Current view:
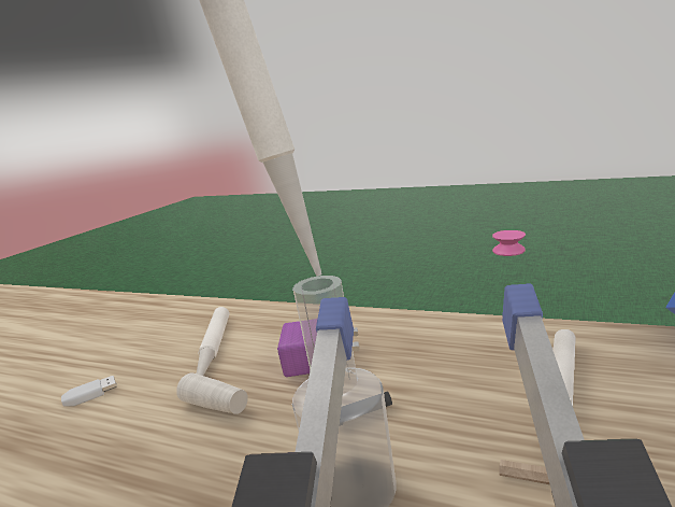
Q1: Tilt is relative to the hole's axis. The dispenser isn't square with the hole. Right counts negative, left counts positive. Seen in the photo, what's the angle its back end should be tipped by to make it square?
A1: -9°
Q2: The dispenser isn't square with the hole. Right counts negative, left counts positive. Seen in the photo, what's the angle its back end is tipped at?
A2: 9°
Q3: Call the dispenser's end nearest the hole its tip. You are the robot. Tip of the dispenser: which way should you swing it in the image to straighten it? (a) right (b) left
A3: b
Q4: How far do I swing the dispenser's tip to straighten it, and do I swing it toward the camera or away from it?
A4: 6°, away from the camera
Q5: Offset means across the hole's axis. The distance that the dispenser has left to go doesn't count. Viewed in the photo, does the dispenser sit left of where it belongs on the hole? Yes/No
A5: No
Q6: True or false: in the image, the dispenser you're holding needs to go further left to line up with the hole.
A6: True
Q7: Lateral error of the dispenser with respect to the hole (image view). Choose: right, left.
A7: Right
